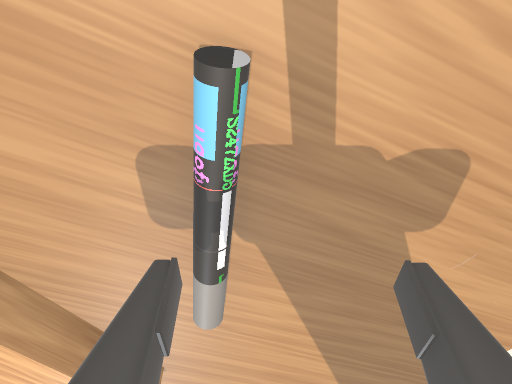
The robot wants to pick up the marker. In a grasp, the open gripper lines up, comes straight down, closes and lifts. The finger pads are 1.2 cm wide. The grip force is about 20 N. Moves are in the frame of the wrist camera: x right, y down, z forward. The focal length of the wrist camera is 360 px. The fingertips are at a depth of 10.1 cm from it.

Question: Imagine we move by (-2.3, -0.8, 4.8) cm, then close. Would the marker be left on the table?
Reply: No

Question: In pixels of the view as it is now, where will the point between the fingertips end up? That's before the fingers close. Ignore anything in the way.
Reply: (223, 226)
